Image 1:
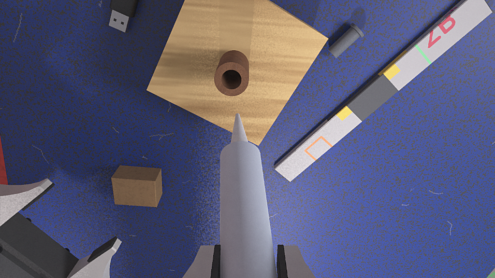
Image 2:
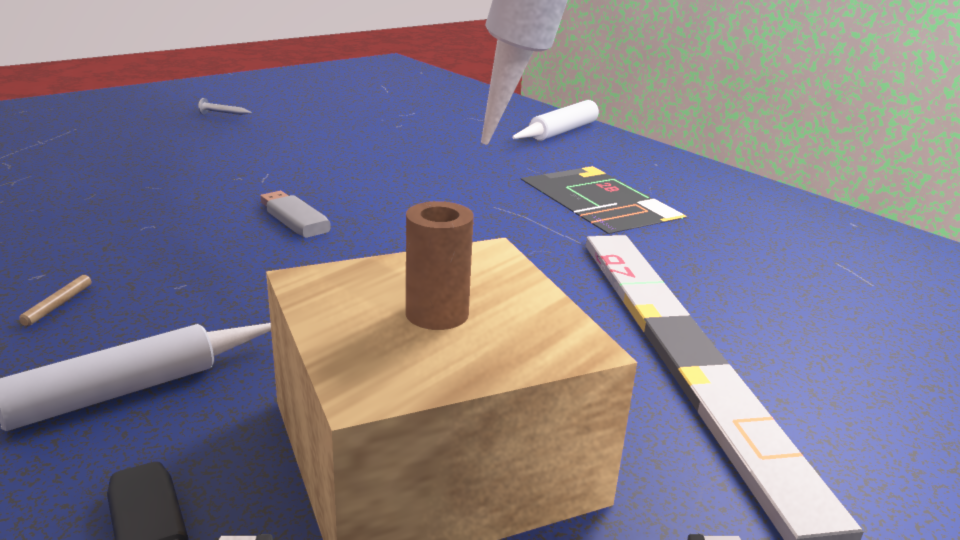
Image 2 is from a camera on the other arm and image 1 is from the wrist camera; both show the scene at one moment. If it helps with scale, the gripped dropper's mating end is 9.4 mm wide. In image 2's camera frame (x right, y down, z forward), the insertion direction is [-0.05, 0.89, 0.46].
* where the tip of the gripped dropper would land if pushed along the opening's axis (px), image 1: (238, 99)
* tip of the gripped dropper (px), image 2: (484, 142)

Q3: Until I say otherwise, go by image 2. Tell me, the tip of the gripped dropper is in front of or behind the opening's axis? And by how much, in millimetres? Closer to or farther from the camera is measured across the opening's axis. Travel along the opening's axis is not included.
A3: 4 mm in front

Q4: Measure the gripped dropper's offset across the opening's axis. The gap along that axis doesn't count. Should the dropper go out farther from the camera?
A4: Yes
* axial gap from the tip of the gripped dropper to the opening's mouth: 22 mm
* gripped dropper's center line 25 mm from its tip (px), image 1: (239, 150)
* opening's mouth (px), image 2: (440, 214)

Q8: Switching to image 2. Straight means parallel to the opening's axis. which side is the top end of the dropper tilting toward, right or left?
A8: right
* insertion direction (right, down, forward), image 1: [0.00, -0.46, 0.89]
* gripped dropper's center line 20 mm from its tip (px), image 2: (508, 68)
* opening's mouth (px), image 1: (231, 79)
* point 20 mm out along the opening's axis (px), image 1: (229, 91)
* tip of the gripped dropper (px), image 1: (237, 114)

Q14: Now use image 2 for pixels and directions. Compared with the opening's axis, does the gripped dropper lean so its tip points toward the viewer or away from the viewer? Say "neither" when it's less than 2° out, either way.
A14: away

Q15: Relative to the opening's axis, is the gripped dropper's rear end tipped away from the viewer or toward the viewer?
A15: toward
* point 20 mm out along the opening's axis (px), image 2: (441, 143)
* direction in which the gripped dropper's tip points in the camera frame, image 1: [-0.07, -0.66, 0.75]
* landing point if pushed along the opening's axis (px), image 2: (480, 221)
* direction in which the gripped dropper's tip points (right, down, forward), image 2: [-0.28, 0.81, 0.52]
